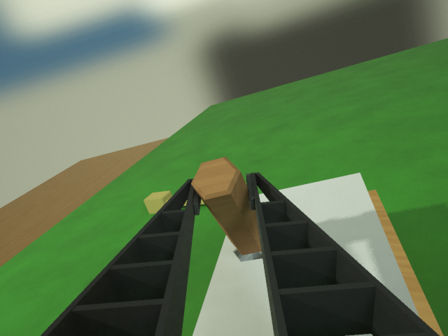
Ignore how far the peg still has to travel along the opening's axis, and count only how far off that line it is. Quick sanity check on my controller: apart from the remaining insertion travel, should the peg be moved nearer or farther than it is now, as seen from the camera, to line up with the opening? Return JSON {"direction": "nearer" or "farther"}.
{"direction": "farther"}

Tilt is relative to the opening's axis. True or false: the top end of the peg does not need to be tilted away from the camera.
False

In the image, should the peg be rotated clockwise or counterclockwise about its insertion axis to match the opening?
clockwise
